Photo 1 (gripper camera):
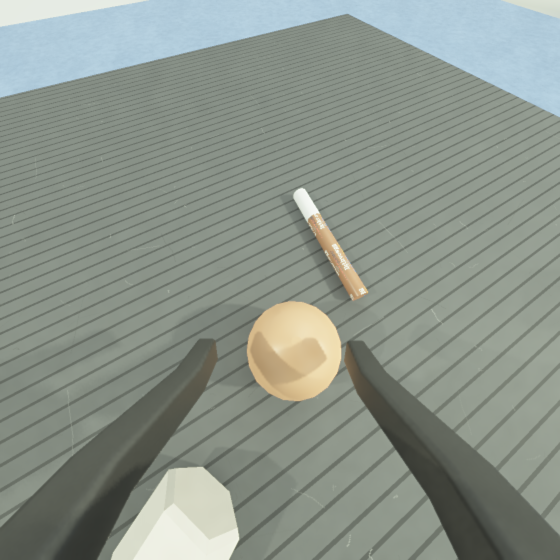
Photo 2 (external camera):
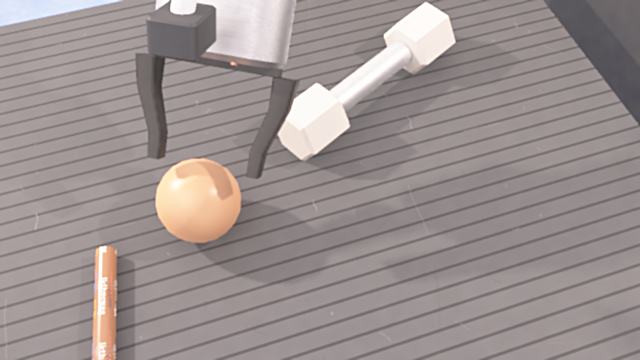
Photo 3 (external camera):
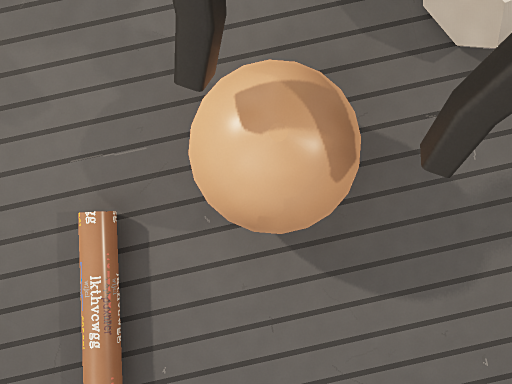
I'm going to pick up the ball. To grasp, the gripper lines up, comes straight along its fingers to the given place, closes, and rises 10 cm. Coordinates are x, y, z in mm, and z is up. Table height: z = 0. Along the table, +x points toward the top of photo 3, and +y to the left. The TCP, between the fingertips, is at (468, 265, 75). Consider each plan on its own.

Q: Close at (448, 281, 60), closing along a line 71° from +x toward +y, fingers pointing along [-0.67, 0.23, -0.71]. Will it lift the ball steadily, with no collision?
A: No.

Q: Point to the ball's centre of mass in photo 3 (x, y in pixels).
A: (274, 148)

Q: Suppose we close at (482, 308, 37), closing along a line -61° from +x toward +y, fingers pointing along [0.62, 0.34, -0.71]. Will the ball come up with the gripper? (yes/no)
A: no

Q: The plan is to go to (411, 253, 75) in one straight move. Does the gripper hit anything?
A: No

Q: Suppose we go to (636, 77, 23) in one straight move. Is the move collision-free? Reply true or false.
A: false
